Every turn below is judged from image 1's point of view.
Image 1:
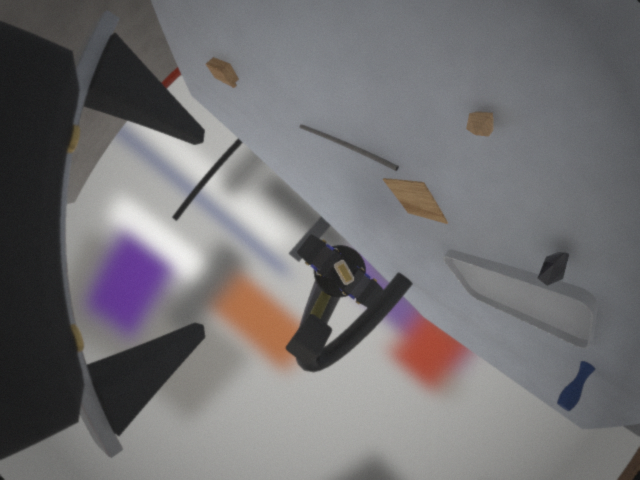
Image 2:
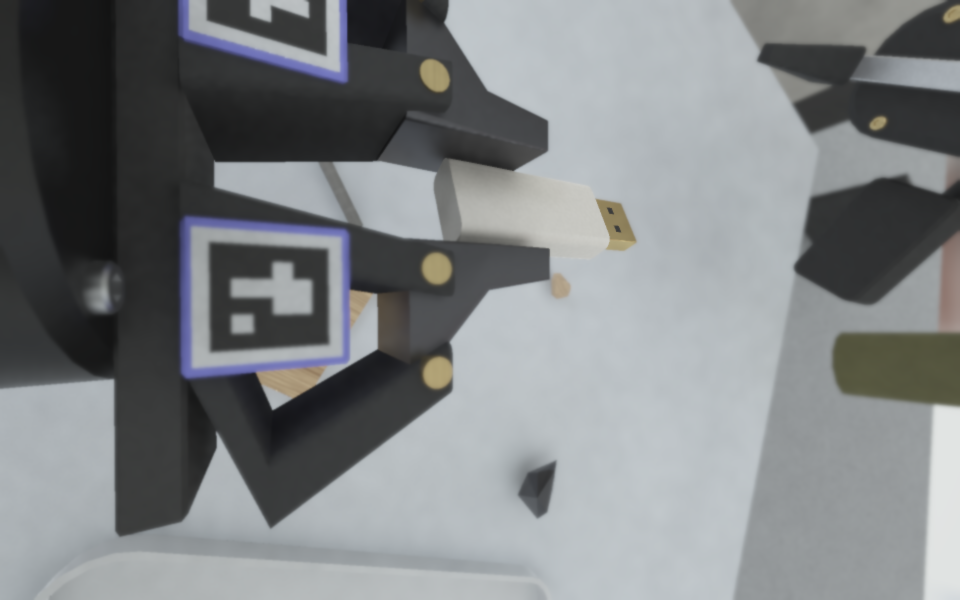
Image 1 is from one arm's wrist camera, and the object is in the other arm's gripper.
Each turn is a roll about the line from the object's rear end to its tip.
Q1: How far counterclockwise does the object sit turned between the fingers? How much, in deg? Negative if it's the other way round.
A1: -23

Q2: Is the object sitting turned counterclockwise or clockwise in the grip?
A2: Clockwise
